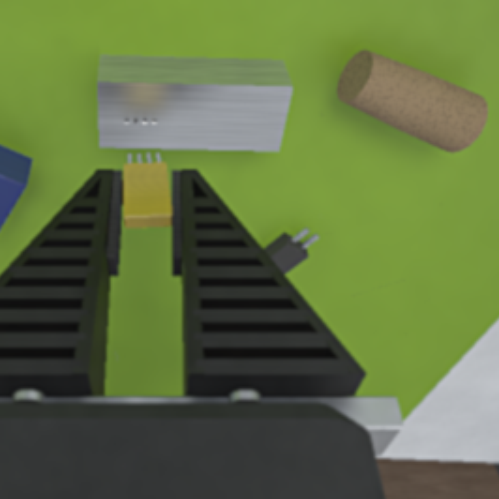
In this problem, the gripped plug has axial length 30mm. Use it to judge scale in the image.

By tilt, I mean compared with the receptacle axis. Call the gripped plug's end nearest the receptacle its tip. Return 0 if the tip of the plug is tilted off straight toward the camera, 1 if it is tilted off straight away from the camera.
1

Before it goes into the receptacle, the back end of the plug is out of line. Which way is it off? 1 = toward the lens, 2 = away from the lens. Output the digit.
1

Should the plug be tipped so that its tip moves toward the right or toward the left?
Its tip should move toward the right.

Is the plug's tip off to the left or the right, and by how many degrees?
The left, 1.6°

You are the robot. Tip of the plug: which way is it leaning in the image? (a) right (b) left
b

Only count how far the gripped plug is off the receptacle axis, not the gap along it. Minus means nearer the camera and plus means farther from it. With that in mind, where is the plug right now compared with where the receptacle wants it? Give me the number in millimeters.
+6.3 mm

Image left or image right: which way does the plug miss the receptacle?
Image right

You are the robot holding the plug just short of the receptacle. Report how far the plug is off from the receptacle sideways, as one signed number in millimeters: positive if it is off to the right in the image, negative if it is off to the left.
+0.9 mm
